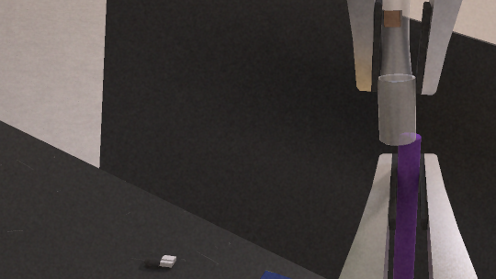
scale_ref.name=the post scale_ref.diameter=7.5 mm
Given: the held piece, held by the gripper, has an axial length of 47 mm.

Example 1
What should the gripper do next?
Swing the held piece's rear end 4 degrees to the right, pivoting on its leading end. Move the held piece 3.9 mm to the right and 3.8 mm further from the camera. Then slide it straight on.
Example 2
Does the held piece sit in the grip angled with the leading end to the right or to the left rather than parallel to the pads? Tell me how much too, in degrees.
5 degrees right
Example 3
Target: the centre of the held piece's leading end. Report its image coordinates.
(397, 138)
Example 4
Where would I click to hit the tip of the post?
(409, 136)
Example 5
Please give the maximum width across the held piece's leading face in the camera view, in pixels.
37
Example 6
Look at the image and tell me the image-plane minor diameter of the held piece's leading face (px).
14
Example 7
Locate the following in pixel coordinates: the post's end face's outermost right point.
(421, 136)
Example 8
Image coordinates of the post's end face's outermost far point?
(409, 132)
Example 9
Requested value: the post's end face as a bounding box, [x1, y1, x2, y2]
[398, 132, 421, 140]
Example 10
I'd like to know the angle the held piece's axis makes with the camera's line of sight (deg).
68
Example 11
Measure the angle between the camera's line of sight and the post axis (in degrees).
69
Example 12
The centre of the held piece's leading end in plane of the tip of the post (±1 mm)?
yes
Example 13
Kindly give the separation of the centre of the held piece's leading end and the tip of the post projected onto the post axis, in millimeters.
0.5
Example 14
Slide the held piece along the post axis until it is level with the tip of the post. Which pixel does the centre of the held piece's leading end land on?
(397, 140)
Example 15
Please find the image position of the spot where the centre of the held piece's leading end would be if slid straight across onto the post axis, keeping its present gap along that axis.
(410, 135)
